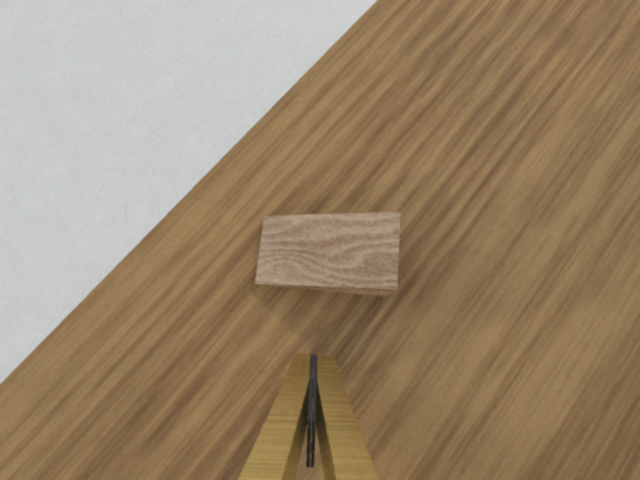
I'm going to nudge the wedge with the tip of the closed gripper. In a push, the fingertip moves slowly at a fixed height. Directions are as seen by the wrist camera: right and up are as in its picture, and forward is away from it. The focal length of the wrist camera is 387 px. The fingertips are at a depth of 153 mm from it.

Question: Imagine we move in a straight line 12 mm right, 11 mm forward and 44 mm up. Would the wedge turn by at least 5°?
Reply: No.

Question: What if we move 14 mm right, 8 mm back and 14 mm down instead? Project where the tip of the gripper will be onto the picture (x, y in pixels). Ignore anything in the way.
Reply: (350, 417)
